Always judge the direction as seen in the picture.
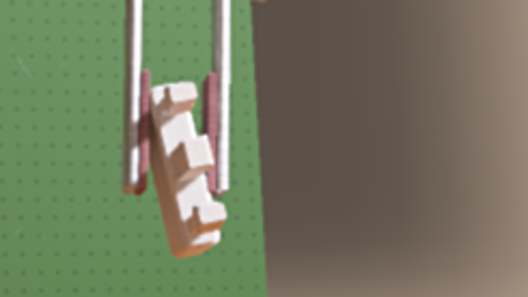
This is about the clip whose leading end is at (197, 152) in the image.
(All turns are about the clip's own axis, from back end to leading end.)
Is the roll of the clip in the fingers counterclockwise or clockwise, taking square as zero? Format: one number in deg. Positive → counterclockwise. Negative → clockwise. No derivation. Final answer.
14
